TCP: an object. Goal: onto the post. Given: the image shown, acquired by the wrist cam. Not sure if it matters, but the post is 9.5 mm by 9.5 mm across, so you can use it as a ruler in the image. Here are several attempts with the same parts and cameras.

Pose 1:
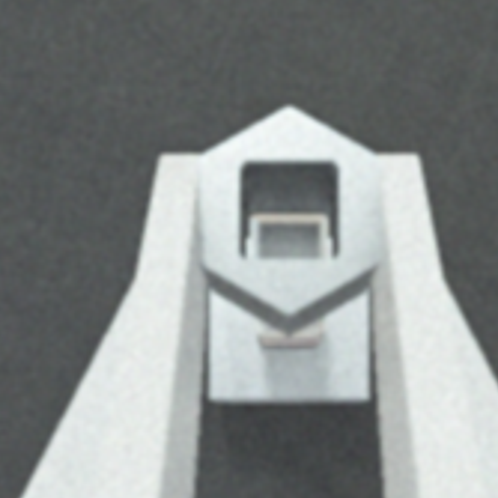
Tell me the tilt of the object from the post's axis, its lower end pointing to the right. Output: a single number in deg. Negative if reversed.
0
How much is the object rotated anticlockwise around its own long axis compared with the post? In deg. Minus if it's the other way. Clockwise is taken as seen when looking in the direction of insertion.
0
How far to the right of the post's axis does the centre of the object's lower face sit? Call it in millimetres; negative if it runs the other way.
0.0
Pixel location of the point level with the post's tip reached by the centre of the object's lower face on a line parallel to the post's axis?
(289,252)
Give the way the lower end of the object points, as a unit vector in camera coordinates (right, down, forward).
[0.00, 0.21, 0.98]

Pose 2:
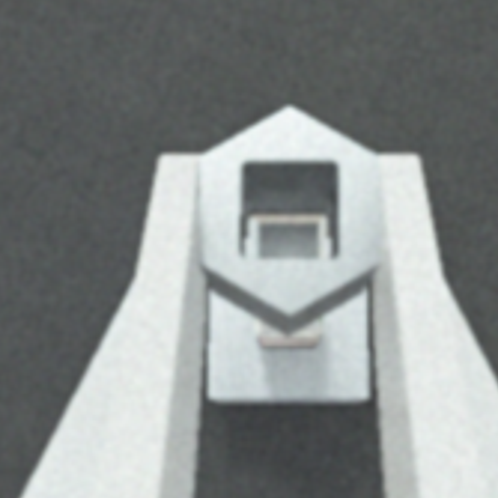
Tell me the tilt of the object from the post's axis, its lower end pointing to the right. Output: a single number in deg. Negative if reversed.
0
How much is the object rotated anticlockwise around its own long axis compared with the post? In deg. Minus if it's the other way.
0
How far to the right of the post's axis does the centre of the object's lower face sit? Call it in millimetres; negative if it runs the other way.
0.0
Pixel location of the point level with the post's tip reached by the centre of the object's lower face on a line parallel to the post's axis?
(287,253)
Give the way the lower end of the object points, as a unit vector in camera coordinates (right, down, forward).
[-0.01, 0.21, 0.98]

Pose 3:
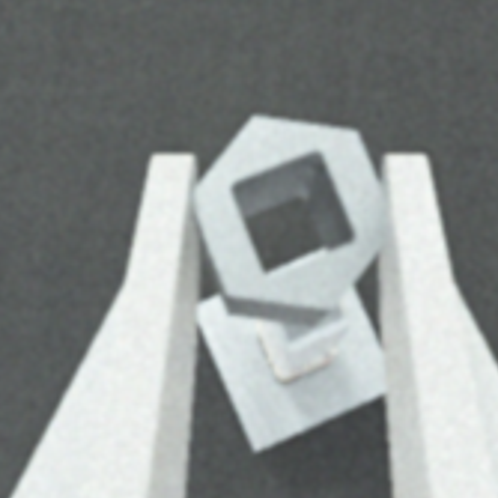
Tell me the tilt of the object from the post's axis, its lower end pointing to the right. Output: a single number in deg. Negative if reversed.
-2
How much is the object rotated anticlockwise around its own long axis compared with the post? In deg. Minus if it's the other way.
-2
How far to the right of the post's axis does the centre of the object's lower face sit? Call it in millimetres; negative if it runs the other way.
-3.1
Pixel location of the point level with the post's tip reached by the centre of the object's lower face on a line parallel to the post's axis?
(280,254)
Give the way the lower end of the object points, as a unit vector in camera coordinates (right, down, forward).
[-0.04, 0.19, 0.98]

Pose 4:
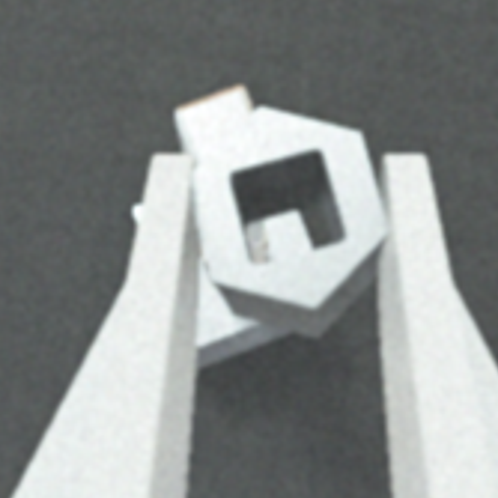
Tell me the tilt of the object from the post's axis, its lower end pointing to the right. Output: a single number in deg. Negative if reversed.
3
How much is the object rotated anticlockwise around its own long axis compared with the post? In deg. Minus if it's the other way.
-6
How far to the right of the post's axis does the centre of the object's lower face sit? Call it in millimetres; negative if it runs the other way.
9.1
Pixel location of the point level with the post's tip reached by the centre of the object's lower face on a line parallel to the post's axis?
(292,265)
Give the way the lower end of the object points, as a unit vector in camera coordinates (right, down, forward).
[0.02, 0.23, 0.97]

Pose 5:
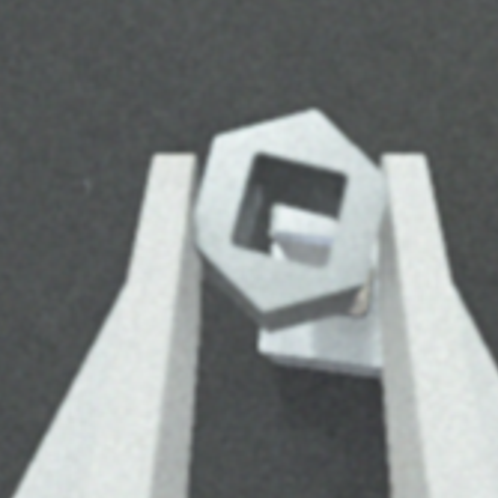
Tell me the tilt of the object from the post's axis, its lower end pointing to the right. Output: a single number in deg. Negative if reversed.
-5
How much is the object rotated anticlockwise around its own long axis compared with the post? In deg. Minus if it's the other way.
-7
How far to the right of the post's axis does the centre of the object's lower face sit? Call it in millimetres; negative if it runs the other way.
-1.1
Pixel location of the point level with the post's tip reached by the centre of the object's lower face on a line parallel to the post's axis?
(300,269)
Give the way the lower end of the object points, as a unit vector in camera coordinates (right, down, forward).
[0.00, 0.21, 0.98]

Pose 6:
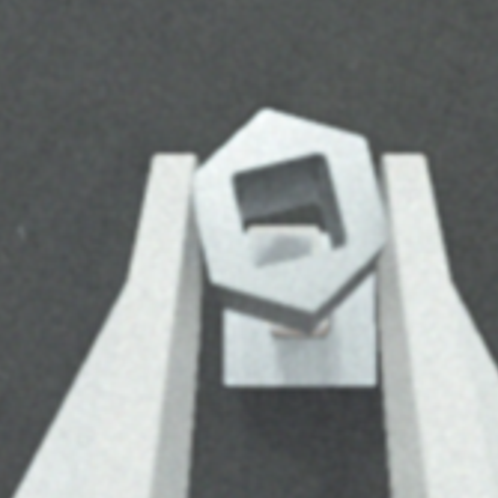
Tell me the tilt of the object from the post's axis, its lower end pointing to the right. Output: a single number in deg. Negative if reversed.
-2
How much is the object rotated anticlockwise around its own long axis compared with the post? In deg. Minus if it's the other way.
14
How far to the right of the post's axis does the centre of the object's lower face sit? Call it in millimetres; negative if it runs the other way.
1.3
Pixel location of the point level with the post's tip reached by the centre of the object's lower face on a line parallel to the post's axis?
(292,264)
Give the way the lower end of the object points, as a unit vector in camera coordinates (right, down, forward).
[0.00, 0.21, 0.98]

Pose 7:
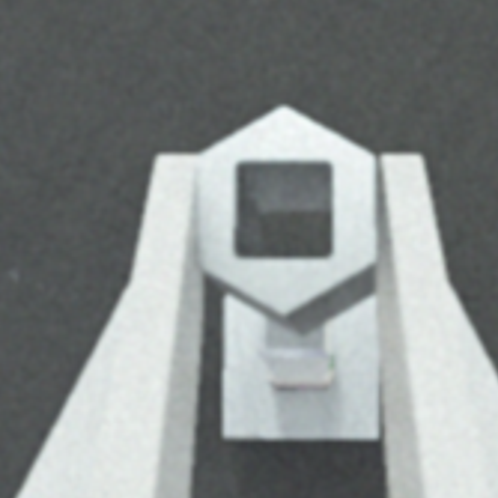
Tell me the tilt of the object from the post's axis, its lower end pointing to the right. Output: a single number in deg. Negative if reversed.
3
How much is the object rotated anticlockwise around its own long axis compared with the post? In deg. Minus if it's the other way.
1
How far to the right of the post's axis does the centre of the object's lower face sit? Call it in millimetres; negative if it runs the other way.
0.9
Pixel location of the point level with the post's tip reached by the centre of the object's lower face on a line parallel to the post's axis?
(302,262)
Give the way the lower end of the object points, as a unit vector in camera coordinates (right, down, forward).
[0.06, 0.21, 0.98]

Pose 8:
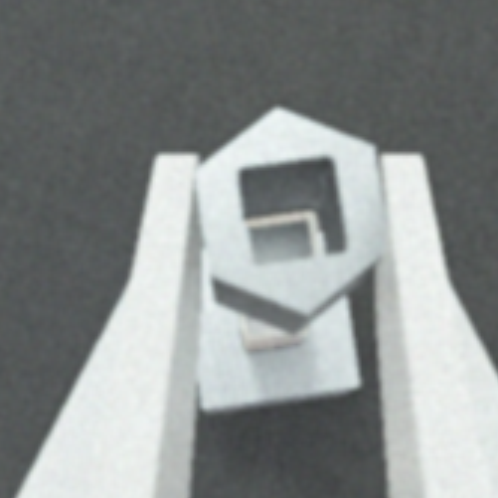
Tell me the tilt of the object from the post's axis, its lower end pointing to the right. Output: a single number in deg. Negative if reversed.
0
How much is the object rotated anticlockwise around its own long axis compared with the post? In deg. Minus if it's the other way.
0
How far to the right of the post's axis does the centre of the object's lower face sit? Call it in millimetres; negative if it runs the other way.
-0.1
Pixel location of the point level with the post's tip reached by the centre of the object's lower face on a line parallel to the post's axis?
(281,252)
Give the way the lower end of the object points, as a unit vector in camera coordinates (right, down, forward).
[-0.03, 0.20, 0.98]
